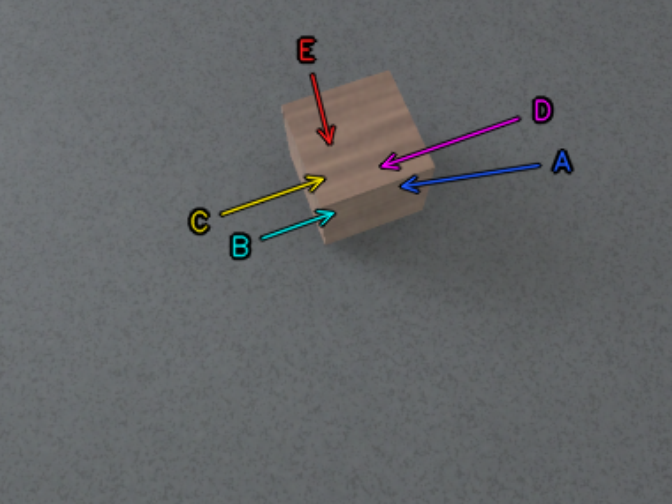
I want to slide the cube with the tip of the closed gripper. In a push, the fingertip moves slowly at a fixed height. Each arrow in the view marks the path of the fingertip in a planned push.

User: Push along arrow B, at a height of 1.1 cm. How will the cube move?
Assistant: It slides, and turns counterclockwise by about 10° (seen from above).
